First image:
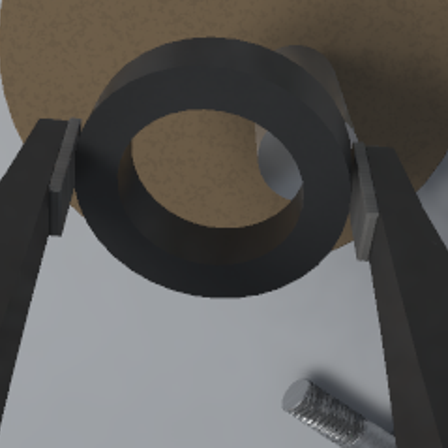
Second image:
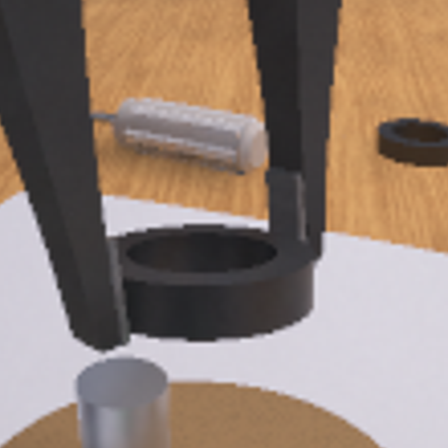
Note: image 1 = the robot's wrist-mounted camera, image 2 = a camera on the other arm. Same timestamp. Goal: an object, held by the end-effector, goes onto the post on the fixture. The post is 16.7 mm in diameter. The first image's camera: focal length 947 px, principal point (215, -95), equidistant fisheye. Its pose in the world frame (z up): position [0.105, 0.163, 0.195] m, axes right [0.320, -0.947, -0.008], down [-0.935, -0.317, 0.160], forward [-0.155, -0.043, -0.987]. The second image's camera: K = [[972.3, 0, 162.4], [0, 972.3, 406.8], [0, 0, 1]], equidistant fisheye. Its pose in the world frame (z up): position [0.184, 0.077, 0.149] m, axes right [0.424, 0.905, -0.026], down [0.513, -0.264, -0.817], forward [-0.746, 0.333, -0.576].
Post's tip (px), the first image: (309, 156)
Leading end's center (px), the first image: (218, 156)
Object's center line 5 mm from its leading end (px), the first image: (213, 174)
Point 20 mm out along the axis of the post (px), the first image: (320, 213)
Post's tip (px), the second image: (121, 381)
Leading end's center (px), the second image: (202, 302)
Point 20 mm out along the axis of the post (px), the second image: (116, 282)
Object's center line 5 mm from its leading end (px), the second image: (202, 275)
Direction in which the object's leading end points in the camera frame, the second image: [0.02, 0.91, 0.42]
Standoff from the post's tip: 12.4 mm
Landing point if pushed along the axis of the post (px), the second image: (202, 362)
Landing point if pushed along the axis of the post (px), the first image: (218, 124)
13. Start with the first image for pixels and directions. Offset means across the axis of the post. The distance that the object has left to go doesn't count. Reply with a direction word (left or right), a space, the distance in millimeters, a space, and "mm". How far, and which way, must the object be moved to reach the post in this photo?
right 13.9 mm
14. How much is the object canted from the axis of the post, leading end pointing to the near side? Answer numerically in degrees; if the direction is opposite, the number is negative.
+6.7
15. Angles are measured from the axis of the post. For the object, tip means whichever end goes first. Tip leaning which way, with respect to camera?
Toward the camera.
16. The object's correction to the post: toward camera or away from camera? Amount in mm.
Away from camera, 7.3 mm.
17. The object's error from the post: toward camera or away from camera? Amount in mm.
Toward camera, 7.3 mm.
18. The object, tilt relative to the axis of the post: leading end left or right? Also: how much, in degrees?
8.2 degrees right
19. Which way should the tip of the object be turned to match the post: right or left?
Left
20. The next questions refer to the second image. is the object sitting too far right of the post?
yes
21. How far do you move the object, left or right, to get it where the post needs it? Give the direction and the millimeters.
14.7 mm left
